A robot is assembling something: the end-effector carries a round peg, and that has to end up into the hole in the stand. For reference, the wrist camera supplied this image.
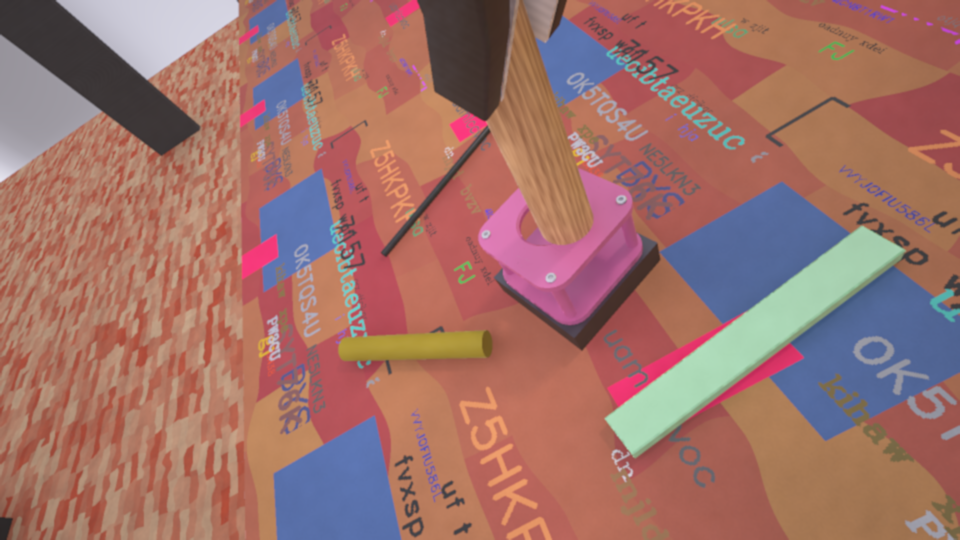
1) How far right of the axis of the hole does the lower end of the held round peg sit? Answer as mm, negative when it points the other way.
6.3

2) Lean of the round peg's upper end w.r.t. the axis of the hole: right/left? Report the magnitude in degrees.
Right, 1°

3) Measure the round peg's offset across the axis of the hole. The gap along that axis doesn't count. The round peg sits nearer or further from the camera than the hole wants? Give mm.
Nearer, 6.2 mm.

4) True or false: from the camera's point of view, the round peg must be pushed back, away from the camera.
True

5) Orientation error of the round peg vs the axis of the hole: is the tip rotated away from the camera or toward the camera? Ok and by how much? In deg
0°

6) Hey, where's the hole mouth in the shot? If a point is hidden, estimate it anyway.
(546, 218)

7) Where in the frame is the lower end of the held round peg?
(566, 222)

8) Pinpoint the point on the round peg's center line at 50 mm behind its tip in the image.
(526, 126)

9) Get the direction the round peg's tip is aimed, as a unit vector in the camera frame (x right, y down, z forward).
[0.39, 0.53, 0.76]

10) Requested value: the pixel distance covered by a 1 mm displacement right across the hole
2.5

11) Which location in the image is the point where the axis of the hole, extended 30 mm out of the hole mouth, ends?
(522, 168)

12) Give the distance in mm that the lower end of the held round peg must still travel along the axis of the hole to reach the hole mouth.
0.3 mm

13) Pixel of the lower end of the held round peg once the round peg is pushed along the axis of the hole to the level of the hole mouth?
(566, 223)

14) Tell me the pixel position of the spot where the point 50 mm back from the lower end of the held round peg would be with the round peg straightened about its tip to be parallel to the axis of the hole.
(525, 127)
